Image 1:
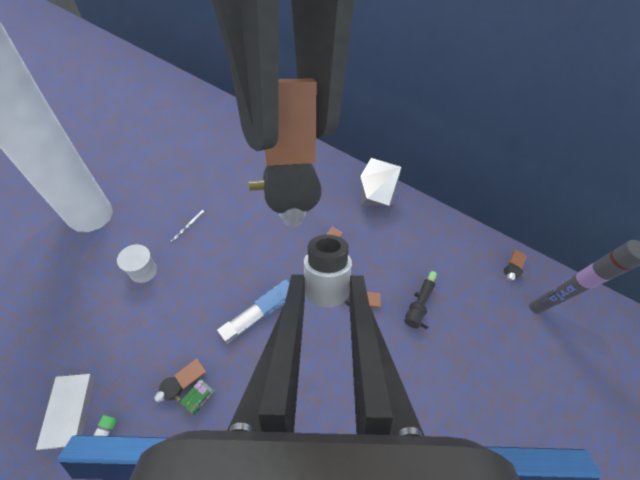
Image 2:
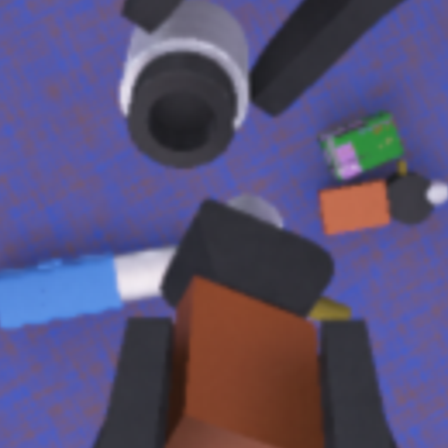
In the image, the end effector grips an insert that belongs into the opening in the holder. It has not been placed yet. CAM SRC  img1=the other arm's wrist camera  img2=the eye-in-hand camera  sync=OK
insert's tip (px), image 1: (293, 222)
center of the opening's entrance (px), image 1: (328, 245)
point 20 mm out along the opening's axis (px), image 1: (329, 198)
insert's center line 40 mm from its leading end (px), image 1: (288, 111)
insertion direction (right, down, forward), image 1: [-0.01, 0.82, 0.57]
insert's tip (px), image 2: (247, 212)
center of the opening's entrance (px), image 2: (181, 122)
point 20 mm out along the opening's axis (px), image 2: (173, 195)
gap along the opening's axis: 9 mm
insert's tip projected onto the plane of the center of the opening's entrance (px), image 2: (247, 181)
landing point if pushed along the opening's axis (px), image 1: (293, 241)
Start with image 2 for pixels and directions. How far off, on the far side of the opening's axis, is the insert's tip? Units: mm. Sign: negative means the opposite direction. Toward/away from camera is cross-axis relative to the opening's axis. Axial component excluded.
9
